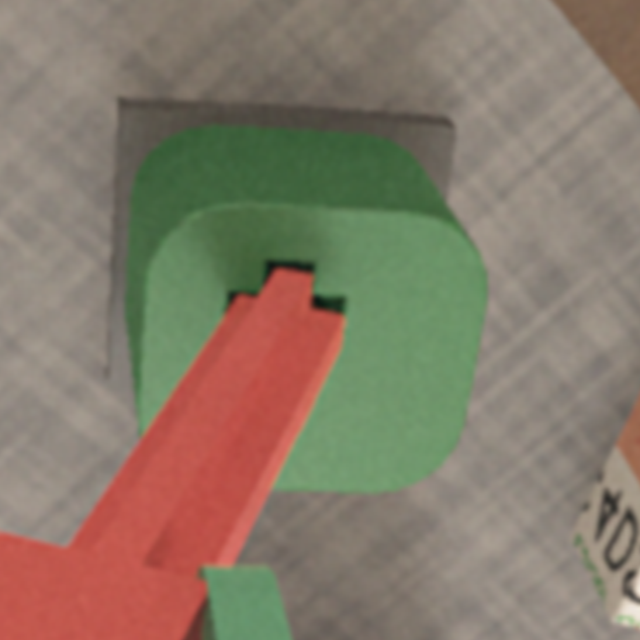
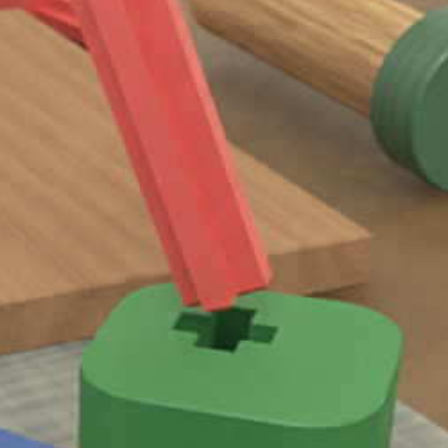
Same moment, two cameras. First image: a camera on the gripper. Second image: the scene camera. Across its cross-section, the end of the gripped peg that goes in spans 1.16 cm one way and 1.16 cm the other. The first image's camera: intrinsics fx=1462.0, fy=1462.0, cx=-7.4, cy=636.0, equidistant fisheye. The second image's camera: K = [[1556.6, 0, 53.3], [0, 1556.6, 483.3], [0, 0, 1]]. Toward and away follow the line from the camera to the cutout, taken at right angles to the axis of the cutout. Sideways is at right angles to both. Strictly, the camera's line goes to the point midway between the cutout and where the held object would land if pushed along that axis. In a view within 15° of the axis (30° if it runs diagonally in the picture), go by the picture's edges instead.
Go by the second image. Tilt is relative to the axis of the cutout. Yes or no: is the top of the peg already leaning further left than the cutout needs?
yes
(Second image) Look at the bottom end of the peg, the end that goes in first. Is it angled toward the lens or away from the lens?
toward
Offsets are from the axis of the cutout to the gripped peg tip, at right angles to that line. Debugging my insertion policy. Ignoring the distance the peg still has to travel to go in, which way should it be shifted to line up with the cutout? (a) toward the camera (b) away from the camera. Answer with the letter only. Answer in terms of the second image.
a
